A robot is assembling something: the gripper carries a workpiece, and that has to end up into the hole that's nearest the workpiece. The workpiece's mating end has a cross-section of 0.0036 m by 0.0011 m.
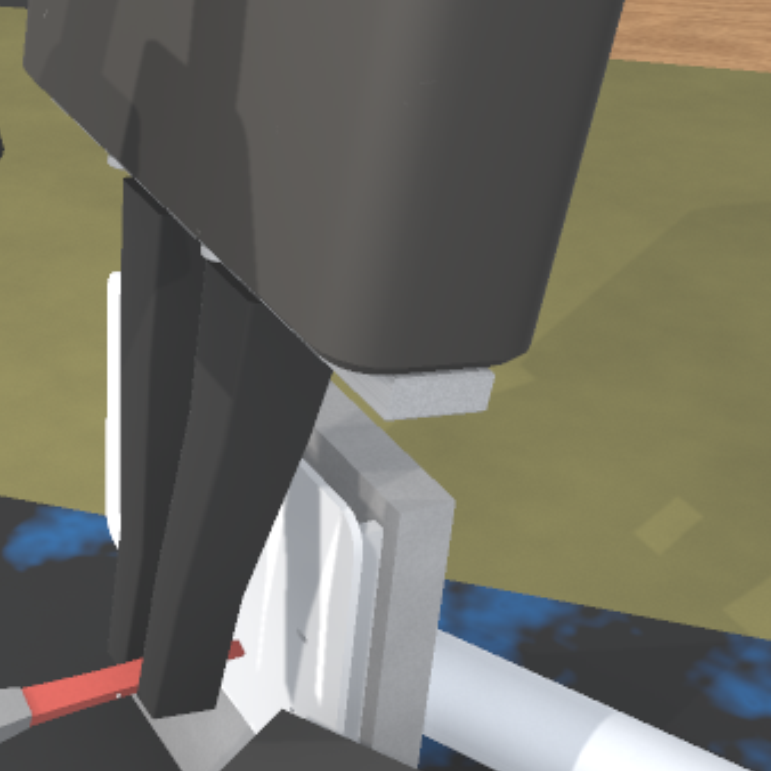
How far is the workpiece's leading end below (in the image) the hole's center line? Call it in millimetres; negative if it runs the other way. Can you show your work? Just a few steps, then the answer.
Leading end at (241, 647), hole at (301, 636)
Gap along the axis ≈ 10.8 mm
Pushed straight in, it lands at (295, 632)
Its miss has a component of 5.2 px toward the top of the picture
Scale that way ≈ 5.58 px/mm
Offset = 5.2 / 5.58 = 0.9 mm
=> -0.9
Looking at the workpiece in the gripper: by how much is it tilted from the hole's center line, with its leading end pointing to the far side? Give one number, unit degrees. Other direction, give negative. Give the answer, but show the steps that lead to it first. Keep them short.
If it were straight, the workpiece would be seen about 68° from end-on
It's seen about 66° from end-on
Its rear end leans 68 - 66 = 2° to the near side, so its leading end points to the far side
=> 2
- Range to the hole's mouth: 31.7 cm
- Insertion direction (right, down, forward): [0.91, -0.22, 0.36]
